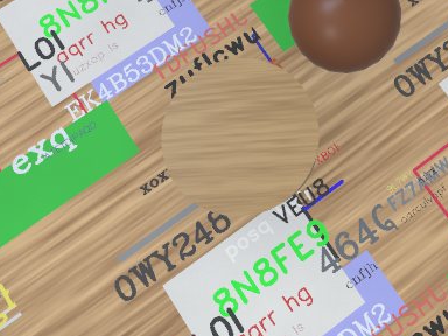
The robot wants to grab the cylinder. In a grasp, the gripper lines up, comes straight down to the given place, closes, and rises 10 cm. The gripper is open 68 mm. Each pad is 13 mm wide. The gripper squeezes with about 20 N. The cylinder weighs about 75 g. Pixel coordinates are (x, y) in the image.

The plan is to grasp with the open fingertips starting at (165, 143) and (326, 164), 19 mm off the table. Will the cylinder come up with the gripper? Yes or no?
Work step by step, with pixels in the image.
Way in: clear.
The fingers overlap it by 29 mm from their tips.
Width at the pads: 56 mm
Once gripped, the pads press on it head-on.
Weight: about 75 g
Center of mass: (248, 140), 6 mm horizontally from the middle of where it's gripped
The pads can hold that.
Answer: Yes
